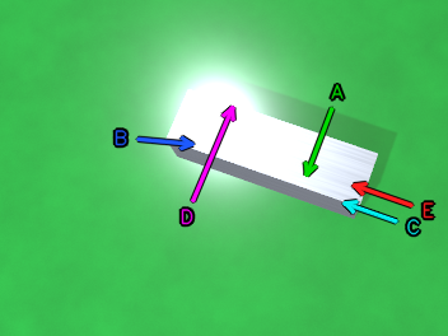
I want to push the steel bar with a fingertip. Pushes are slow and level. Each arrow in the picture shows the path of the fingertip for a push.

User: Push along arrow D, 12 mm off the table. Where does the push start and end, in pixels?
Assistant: From (193, 200) to (232, 108)

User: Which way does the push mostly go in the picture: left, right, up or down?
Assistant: up

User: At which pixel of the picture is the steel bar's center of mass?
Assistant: (272, 155)

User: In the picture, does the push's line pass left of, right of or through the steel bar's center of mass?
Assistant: Left of it

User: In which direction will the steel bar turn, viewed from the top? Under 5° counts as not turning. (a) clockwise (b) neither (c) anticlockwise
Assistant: a
